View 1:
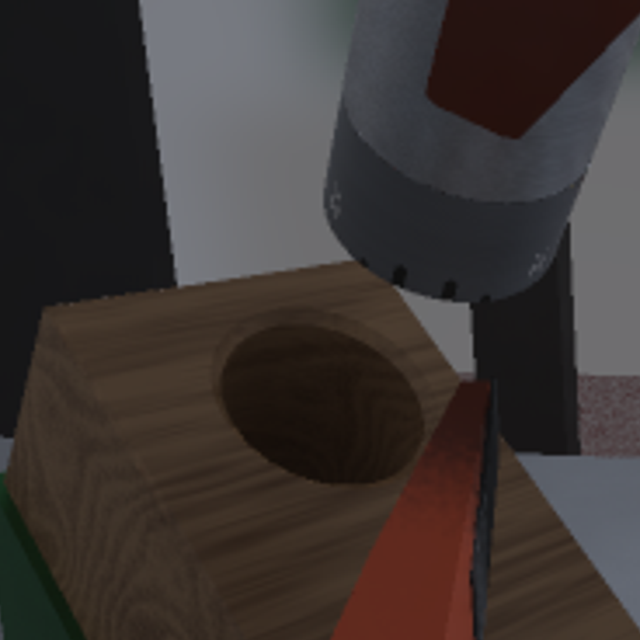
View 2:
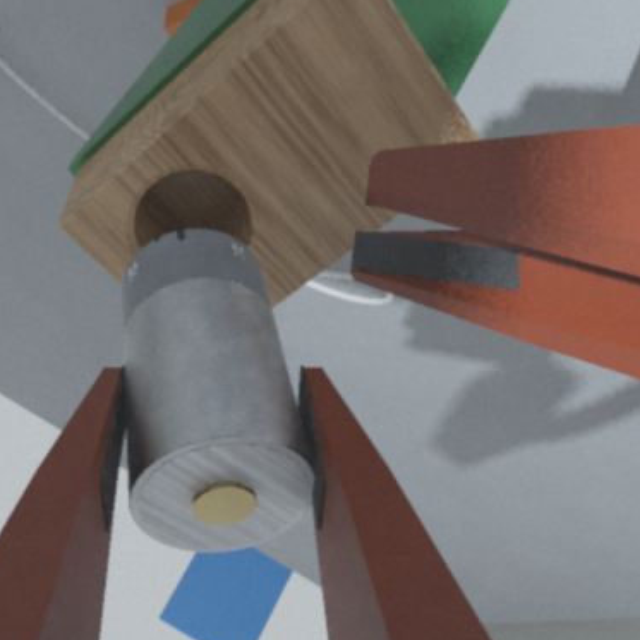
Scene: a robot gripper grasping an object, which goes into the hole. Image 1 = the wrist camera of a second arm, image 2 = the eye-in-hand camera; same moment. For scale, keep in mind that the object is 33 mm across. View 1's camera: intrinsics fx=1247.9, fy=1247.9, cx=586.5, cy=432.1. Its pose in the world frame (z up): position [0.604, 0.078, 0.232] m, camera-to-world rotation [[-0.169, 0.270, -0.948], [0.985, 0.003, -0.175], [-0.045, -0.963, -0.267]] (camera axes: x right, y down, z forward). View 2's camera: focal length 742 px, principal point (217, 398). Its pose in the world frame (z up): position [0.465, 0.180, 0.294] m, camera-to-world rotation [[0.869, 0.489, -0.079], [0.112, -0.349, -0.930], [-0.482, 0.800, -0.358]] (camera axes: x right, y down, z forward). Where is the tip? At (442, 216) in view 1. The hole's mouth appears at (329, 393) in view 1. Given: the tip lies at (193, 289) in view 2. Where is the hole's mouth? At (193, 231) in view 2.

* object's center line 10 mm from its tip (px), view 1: (457, 162)
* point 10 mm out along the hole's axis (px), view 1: (349, 352)
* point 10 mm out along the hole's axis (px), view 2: (193, 246)
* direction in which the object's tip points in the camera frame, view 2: [-0.11, -0.71, 0.70]
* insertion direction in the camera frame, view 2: [-0.03, -0.59, 0.81]
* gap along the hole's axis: 41 mm
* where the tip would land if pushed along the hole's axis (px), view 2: (193, 219)
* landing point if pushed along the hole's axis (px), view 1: (350, 401)
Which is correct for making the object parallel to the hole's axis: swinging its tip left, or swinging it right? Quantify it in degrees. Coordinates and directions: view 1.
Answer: 8° left
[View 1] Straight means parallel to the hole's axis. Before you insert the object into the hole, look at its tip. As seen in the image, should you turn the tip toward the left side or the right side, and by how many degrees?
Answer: The left side, 8 degrees
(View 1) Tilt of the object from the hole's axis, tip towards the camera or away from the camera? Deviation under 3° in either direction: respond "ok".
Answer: away
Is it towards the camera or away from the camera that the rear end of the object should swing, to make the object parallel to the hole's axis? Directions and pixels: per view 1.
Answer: away
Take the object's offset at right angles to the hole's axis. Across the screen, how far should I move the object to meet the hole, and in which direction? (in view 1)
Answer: 3 mm to the left
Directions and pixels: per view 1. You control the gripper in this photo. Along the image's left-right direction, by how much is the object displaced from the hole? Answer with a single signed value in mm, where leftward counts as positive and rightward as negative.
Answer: -3 mm
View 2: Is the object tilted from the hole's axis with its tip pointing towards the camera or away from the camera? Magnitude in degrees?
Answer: 9° towards
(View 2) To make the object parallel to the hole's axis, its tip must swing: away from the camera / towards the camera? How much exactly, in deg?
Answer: 9° away
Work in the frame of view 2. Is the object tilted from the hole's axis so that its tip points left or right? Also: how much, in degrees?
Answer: 5° left
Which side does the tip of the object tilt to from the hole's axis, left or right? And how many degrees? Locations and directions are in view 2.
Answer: 5° left
